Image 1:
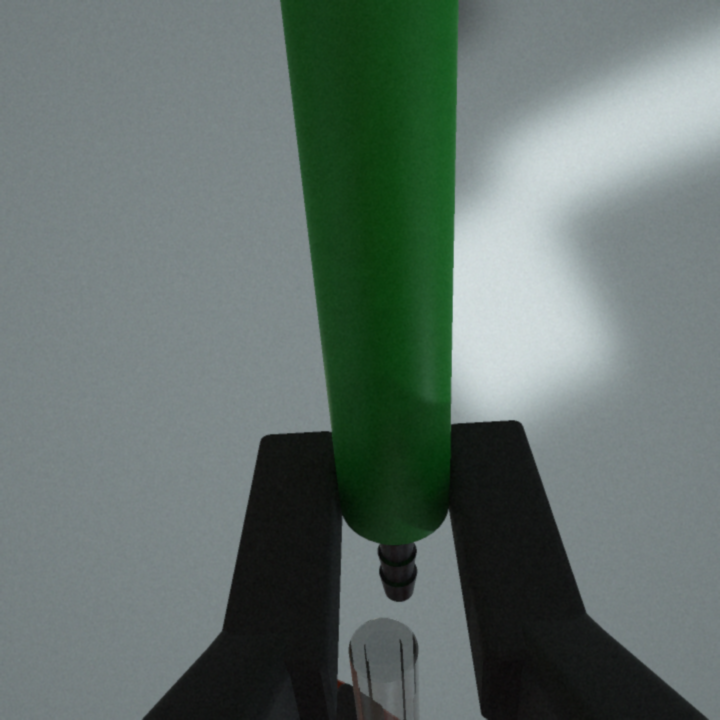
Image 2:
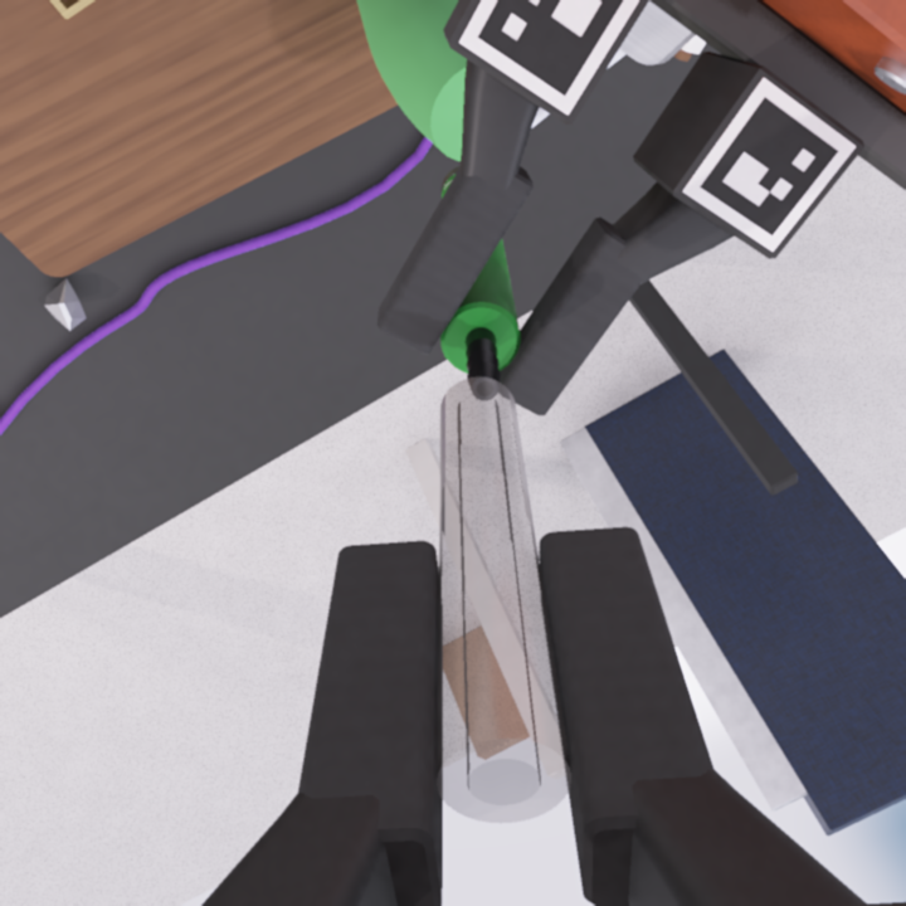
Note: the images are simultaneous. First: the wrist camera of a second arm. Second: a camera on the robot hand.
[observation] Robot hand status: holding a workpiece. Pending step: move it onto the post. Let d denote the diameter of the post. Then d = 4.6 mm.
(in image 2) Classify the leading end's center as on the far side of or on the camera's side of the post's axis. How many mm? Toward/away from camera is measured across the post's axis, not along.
3 mm to the camera's side
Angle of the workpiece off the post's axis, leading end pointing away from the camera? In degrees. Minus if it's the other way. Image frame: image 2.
0.0
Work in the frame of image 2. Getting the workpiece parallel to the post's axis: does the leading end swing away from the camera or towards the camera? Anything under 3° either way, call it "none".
none
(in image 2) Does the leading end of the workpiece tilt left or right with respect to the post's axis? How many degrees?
0.0°
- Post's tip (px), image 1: (399, 589)
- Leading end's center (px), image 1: (383, 647)
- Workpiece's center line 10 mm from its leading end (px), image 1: (386, 688)
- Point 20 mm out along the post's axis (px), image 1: (403, 678)
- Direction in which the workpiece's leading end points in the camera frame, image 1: [-0.07, -0.82, -0.57]
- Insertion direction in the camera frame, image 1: [-0.07, -0.82, -0.57]
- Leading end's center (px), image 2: (477, 409)
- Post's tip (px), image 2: (484, 389)
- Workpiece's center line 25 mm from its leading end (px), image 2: (487, 541)
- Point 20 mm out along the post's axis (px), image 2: (492, 474)
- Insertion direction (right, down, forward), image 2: [-0.01, -0.54, 0.84]
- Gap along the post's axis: 10 mm
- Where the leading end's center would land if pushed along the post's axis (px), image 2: (475, 372)
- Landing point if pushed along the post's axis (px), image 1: (379, 600)
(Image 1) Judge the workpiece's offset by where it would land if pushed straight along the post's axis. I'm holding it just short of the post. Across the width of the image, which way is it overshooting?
To the left.
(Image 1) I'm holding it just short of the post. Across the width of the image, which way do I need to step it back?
To the right.
